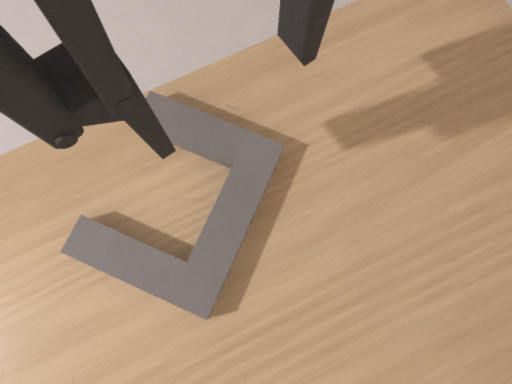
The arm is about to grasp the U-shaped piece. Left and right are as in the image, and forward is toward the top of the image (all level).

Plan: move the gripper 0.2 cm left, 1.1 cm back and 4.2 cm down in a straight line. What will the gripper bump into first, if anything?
Nothing
